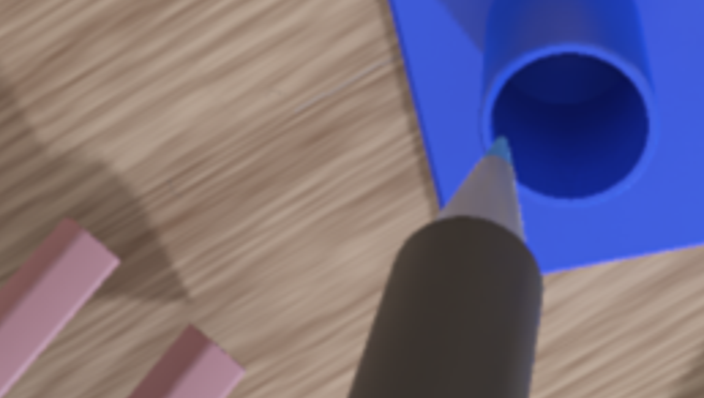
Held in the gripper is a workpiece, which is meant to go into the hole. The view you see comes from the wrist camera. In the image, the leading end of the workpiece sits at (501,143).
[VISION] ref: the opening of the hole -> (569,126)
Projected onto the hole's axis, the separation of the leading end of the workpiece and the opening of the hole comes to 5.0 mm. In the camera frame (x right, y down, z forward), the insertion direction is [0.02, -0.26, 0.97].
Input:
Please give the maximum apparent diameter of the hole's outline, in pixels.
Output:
160

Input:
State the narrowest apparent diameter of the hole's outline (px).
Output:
146

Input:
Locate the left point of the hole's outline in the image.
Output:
(489,127)

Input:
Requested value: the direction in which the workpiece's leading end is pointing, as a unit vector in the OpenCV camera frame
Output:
[0.10, -0.22, 0.97]

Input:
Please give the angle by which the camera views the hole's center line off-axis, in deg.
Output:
25

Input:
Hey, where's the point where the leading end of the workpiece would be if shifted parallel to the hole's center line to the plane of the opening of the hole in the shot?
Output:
(501,125)

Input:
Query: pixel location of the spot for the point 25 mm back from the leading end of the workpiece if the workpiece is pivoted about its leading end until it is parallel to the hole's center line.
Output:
(497,245)

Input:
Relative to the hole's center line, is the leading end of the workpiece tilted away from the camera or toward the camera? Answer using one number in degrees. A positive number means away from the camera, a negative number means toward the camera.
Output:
2

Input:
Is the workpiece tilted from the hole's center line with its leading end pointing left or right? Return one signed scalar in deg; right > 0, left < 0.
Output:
4

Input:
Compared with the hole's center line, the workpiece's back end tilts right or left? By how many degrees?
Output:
4 degrees left

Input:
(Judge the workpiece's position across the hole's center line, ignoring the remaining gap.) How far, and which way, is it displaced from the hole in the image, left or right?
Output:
8.3 mm left
